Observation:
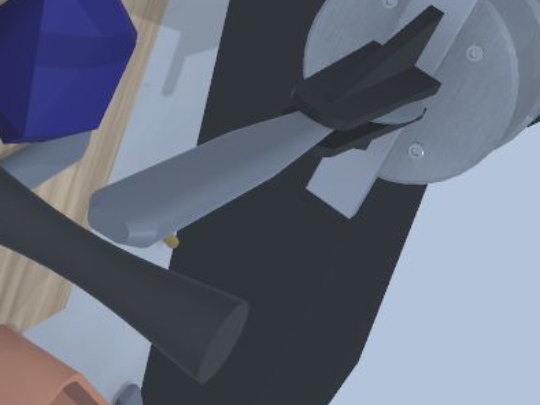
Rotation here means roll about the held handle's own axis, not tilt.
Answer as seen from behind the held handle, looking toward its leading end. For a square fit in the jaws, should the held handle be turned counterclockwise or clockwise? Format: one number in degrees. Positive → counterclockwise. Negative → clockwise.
7
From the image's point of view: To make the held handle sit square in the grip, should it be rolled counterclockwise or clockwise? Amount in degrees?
7° clockwise
